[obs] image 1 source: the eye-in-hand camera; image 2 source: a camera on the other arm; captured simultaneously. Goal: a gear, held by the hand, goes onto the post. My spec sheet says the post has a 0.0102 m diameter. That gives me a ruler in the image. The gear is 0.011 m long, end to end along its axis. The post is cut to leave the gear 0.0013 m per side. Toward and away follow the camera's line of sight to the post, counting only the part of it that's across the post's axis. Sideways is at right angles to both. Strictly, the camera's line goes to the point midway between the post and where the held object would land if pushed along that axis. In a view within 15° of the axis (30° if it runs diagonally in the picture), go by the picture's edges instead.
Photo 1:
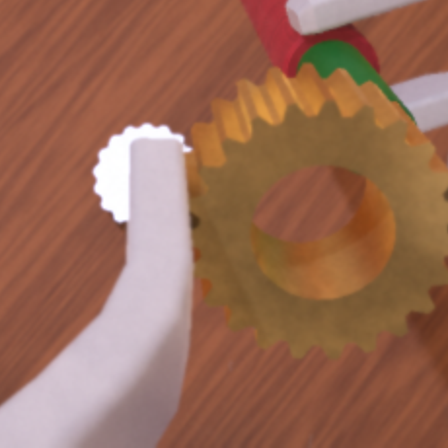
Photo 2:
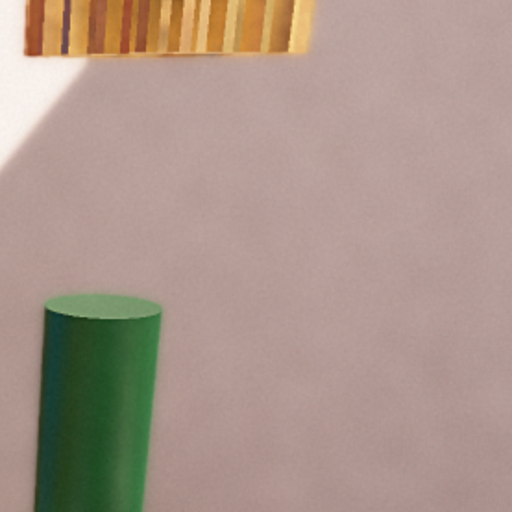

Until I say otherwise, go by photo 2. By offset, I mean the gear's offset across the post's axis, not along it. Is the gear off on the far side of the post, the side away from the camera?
Yes
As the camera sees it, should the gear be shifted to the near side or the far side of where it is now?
the near side
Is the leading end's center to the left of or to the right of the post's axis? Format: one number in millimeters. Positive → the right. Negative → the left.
3.2
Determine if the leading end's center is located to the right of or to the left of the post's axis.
right
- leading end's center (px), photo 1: (301, 182)
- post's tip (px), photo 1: (375, 136)
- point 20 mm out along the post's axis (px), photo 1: (423, 206)
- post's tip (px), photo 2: (102, 305)
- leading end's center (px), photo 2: (160, 56)
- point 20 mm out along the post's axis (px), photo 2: (121, 55)
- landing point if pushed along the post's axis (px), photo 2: (140, 280)
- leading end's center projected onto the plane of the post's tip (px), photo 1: (272, 116)
